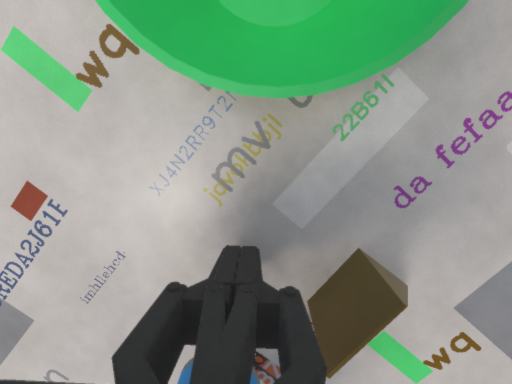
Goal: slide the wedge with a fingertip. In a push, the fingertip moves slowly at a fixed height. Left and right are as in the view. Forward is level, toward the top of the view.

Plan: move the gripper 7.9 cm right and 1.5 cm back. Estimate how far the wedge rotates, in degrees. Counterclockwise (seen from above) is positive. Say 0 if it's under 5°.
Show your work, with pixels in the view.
The push goes from [241, 265] to [393, 293].
In the view, it goes mostly right.
The center of mass is at [358, 306]. Projected to the push's height, it's at [356, 302].
The push's line passes above the center of mass.
Pushing right, above the center of mass, turns it clockwise.
Answer: -46
